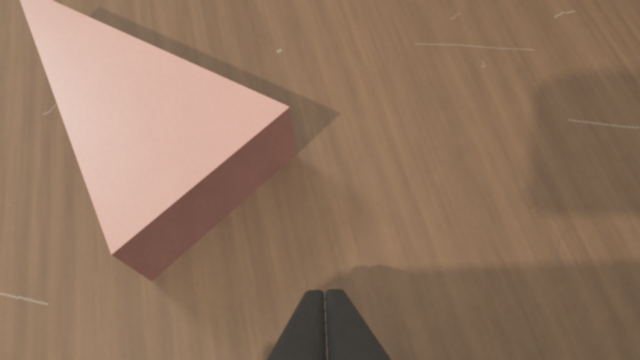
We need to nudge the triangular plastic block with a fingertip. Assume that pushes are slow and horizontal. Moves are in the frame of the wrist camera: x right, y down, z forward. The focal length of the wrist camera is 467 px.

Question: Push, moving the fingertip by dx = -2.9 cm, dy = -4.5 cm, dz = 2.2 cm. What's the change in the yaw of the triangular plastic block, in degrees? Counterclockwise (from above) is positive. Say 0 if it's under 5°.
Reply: 12
